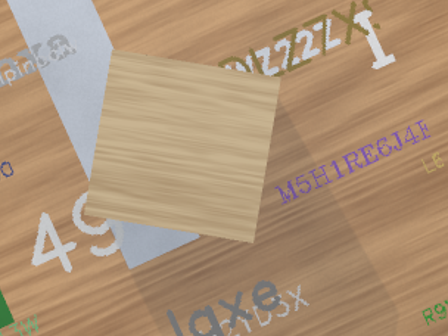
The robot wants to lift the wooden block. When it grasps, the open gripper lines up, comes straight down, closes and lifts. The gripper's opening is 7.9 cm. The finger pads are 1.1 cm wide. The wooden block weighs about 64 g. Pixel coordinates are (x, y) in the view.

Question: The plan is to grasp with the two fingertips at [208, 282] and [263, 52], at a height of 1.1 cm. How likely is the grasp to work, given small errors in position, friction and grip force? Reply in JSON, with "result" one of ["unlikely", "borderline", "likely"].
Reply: {"result": "likely"}
